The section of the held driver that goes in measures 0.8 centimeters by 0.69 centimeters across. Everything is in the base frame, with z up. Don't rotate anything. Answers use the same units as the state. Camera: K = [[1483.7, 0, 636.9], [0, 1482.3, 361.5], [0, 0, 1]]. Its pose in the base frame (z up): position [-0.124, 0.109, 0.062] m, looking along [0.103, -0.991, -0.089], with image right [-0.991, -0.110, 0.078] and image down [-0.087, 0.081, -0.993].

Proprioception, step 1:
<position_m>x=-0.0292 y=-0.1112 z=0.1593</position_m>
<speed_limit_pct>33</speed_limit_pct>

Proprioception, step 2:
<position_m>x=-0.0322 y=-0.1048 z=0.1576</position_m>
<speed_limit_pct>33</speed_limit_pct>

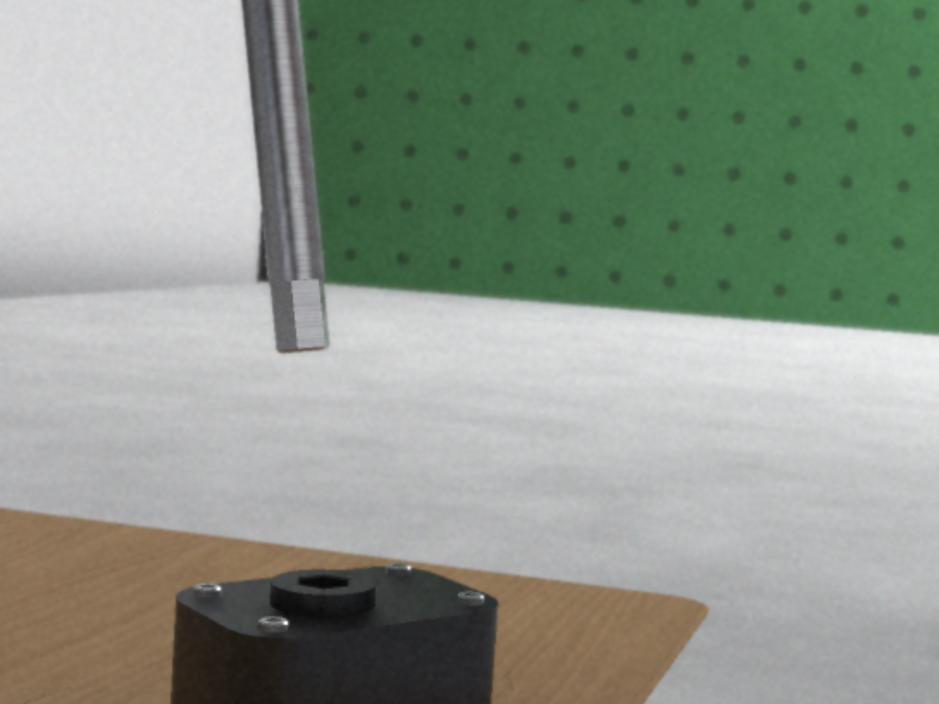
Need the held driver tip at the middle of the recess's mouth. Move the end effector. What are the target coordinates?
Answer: x=-0.0332 y=-0.1174 z=0.1212
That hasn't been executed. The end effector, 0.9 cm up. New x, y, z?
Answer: x=-0.0322 y=-0.1048 z=0.1666
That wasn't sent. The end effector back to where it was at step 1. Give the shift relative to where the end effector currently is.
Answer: x=0.0030 y=-0.0064 z=0.0017
